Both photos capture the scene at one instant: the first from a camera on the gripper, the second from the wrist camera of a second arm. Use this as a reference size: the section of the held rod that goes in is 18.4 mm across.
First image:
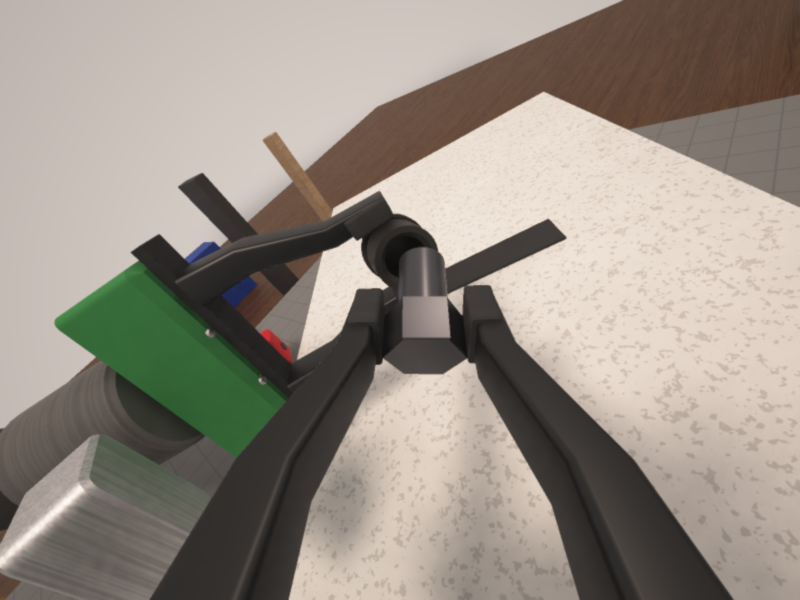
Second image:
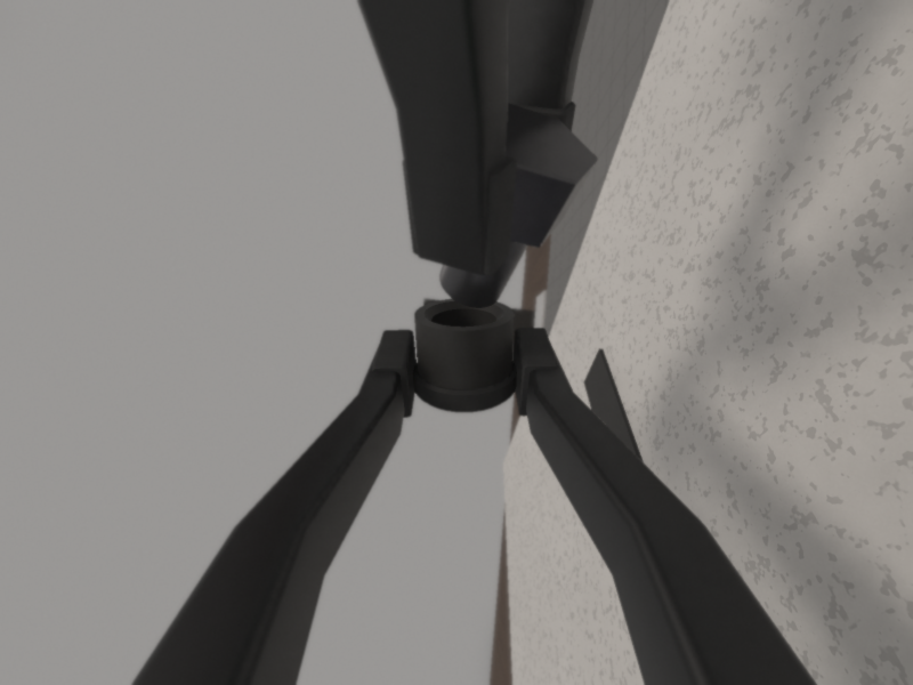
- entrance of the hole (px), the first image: (407, 259)
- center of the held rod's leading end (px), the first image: (421, 263)
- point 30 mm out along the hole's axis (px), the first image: (433, 281)
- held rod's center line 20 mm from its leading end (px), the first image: (423, 303)
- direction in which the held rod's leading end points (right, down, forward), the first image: [0.02, -0.80, 0.60]
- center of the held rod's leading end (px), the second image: (470, 282)
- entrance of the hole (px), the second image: (463, 312)
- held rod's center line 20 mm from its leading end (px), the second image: (495, 227)
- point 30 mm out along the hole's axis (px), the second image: (462, 200)
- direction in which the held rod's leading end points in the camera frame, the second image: [-0.27, 0.57, 0.78]
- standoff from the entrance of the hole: 7.8 mm
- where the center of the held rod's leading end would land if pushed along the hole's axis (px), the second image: (470, 308)
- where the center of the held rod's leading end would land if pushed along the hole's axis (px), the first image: (415, 258)
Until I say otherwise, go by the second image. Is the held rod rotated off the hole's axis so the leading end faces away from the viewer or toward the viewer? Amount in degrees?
30° away
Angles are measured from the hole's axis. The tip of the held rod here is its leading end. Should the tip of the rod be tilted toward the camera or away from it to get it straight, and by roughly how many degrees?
Toward the camera, 30°
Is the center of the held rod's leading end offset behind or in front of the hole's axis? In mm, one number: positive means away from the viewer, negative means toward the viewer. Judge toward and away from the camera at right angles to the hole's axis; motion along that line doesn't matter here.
3.1
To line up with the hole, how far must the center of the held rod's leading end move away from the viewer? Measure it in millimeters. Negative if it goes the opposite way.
-3.1
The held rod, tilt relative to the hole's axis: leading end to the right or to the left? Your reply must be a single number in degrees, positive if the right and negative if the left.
-18
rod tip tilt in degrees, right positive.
-18
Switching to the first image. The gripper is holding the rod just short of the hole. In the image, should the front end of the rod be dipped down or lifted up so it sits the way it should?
down
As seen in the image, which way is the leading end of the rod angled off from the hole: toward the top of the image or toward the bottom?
top
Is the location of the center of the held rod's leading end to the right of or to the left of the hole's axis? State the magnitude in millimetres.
3.7 mm right
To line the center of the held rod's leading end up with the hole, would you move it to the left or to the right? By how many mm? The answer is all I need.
3.7 mm left
